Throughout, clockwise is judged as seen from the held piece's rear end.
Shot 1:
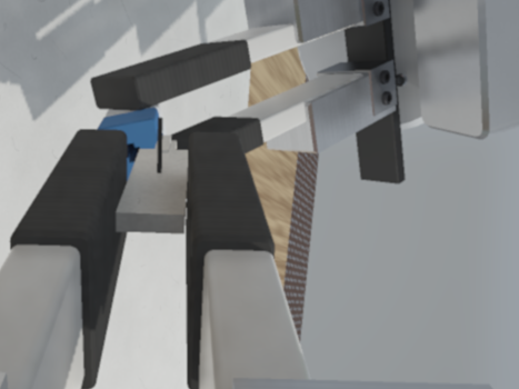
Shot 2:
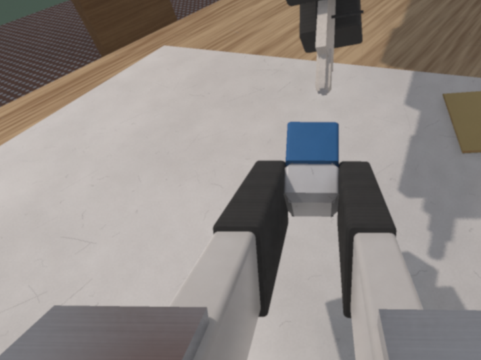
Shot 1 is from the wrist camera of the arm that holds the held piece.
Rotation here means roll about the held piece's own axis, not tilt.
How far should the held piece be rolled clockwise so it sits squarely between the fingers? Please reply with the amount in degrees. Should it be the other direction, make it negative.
0
